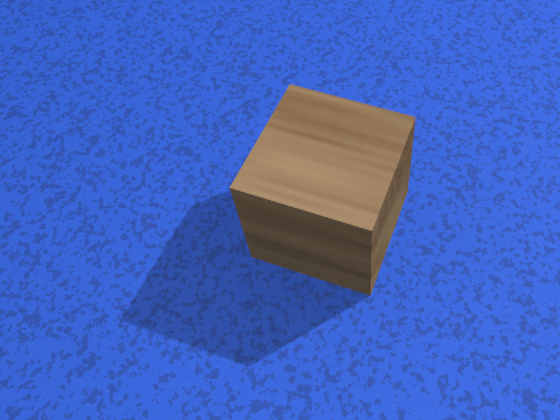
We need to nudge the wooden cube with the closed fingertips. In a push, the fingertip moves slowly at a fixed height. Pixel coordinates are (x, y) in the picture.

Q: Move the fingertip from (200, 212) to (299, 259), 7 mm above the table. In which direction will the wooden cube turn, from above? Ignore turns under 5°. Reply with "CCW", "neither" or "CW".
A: CCW

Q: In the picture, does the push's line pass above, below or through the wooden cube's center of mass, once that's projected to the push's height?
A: Below it

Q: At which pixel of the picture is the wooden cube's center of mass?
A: (330, 189)

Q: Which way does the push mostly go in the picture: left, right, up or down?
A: right
